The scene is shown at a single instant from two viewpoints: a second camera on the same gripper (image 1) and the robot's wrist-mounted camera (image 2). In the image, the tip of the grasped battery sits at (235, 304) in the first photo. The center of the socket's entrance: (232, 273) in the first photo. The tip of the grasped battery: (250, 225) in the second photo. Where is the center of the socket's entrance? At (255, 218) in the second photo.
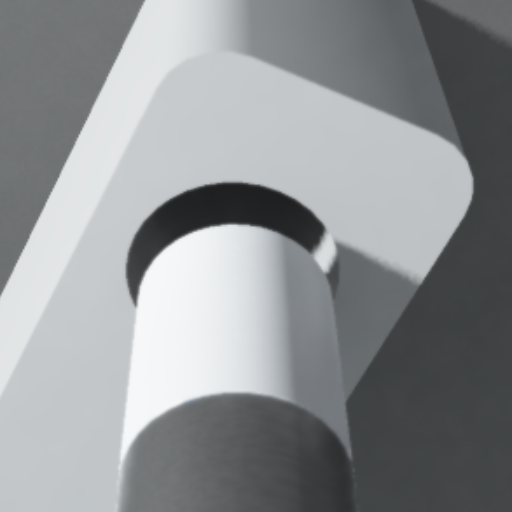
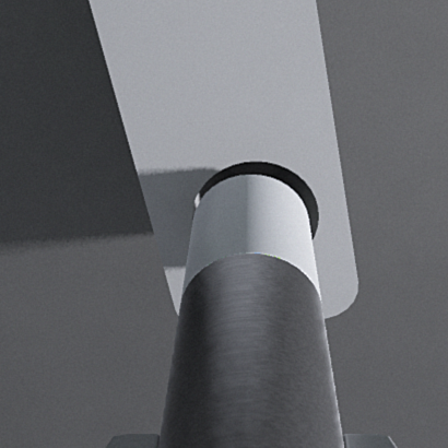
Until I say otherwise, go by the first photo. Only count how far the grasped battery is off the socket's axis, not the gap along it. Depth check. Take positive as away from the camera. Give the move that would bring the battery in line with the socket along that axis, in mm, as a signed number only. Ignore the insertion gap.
-1.2
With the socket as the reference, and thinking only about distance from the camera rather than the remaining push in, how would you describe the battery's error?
Further from the camera than the target
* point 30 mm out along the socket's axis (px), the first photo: (233, 486)
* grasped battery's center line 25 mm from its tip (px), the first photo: (236, 486)
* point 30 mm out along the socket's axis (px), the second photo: (257, 323)
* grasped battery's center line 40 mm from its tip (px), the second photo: (251, 390)
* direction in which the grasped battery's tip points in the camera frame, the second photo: [0.00, -0.38, 0.93]
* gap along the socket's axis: 3.8 mm
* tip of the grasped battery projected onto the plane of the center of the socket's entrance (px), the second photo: (250, 214)
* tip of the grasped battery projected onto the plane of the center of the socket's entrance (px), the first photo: (235, 282)
